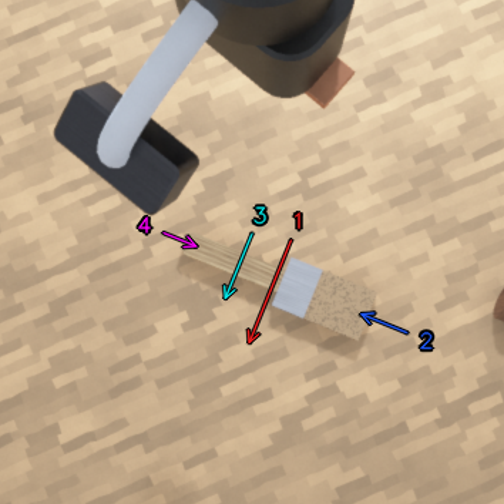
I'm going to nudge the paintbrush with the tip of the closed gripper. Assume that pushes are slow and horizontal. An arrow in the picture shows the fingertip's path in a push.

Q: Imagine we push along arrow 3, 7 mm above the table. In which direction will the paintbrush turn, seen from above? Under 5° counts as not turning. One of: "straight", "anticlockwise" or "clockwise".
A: anticlockwise
